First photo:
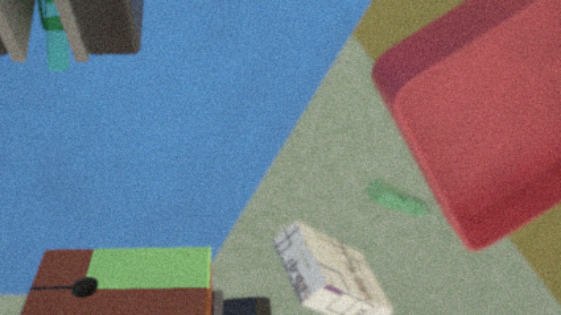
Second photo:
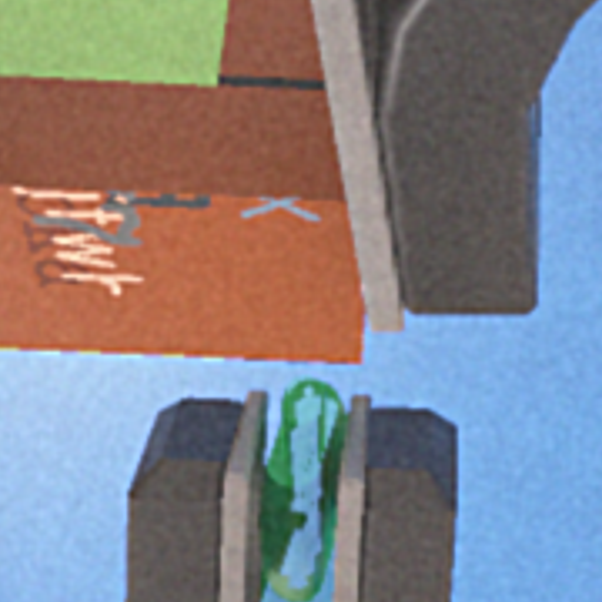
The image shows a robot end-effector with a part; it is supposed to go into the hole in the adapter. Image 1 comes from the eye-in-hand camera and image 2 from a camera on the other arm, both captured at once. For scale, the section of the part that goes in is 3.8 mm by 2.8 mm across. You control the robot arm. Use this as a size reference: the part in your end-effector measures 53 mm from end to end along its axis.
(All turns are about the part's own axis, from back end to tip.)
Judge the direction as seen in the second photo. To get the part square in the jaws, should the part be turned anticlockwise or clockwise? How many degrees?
12 deg anticlockwise

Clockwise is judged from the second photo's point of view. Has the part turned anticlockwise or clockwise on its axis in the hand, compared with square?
clockwise
